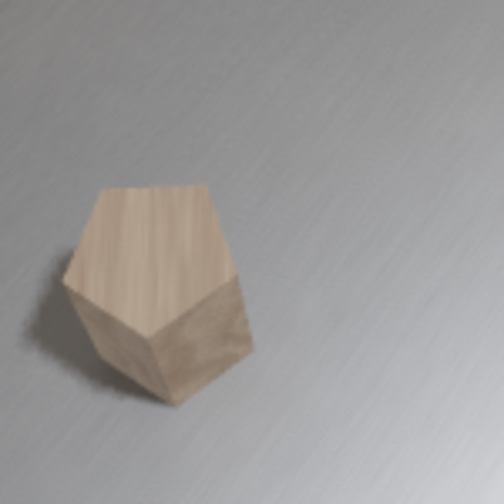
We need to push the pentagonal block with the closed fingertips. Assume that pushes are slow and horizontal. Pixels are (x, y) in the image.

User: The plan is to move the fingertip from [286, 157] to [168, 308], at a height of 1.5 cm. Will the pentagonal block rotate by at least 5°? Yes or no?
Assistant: No
